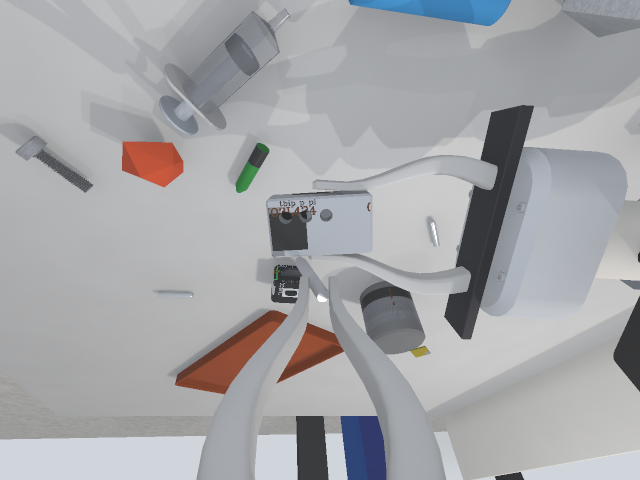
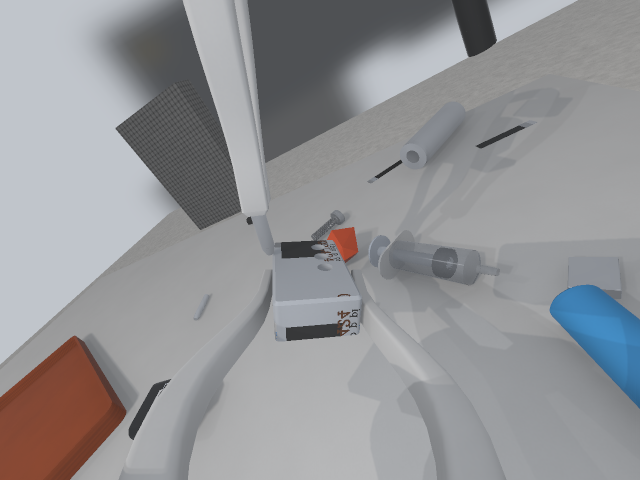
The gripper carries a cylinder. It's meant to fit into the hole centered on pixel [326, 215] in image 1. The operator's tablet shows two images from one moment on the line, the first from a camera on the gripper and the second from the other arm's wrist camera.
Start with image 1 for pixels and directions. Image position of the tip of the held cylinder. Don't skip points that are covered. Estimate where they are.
(299, 259)

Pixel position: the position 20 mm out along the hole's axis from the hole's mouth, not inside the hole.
(327, 225)

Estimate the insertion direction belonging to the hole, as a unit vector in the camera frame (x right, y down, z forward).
[0.03, -0.30, 0.95]

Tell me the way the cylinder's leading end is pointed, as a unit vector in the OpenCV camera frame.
[-0.35, -0.41, 0.85]

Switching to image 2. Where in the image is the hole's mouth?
(325, 267)

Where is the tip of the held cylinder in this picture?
(270, 252)

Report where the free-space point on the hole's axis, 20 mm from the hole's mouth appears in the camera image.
(325, 220)

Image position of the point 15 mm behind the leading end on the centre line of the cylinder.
(262, 227)

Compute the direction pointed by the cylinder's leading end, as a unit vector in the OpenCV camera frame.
[0.11, 0.70, 0.71]

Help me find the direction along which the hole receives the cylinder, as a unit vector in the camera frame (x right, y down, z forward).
[0.00, 0.92, 0.39]

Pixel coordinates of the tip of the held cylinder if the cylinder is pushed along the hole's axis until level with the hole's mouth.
(270, 254)

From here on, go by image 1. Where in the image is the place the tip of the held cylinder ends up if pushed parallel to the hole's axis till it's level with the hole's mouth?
(299, 259)

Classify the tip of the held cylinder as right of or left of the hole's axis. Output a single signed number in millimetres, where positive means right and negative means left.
-11.6

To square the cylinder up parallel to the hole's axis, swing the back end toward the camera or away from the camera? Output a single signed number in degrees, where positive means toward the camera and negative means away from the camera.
6

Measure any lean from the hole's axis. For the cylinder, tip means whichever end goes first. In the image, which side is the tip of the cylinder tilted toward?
Left

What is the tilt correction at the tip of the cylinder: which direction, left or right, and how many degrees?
Right, 22°

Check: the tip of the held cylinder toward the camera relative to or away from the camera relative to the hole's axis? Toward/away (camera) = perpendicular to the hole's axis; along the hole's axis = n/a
away
